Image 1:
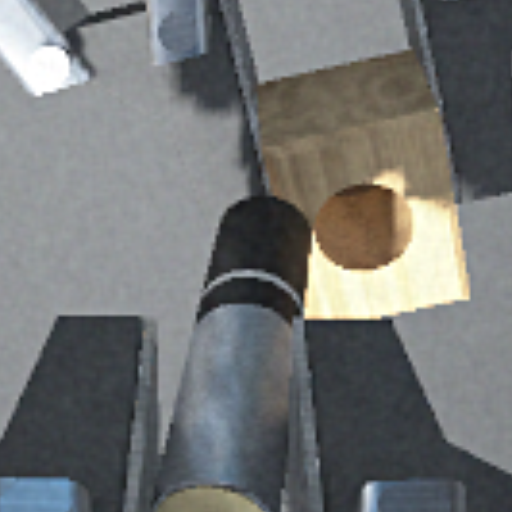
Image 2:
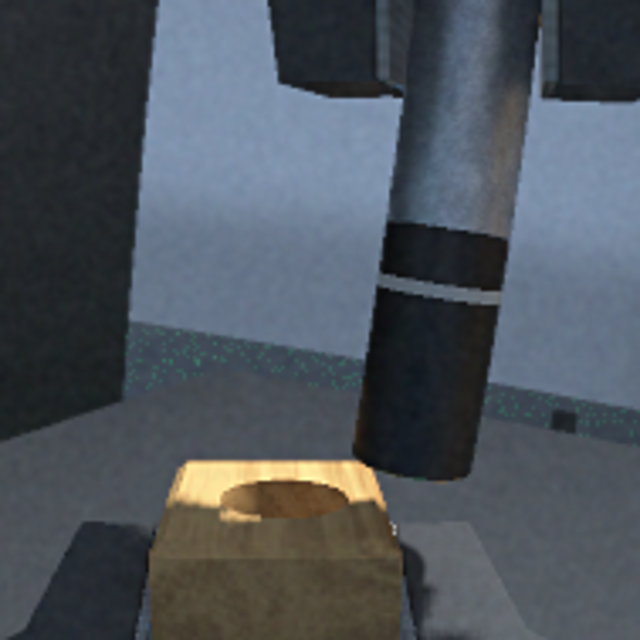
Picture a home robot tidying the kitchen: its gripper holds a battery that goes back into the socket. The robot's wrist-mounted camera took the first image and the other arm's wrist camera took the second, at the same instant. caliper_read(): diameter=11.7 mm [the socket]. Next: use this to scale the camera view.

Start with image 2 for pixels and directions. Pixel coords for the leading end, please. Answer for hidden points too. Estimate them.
x=410, y=465

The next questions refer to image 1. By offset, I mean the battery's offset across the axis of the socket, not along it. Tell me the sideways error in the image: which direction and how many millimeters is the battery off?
Left, 11 mm

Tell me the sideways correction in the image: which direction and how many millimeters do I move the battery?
Right, 11 mm

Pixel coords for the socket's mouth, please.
x=364, y=228

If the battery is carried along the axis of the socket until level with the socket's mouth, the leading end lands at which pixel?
x=264, y=215

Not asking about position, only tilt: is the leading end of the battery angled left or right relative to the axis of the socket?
Right

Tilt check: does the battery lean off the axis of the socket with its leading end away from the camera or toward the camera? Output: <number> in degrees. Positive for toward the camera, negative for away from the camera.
1

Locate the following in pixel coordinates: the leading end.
x=265, y=234

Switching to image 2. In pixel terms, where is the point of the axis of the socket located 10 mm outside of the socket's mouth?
x=284, y=389

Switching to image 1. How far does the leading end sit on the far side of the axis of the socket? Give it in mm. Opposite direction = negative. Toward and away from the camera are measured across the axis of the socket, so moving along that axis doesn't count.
-4

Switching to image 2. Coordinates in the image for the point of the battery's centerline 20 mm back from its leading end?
x=447, y=233

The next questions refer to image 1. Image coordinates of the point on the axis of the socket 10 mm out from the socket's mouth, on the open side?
x=374, y=274

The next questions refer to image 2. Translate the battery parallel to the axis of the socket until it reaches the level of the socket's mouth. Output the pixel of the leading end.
x=409, y=513

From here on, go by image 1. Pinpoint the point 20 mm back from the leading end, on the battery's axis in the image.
x=245, y=345

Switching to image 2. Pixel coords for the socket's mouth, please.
x=284, y=497

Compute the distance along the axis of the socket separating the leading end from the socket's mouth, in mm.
4
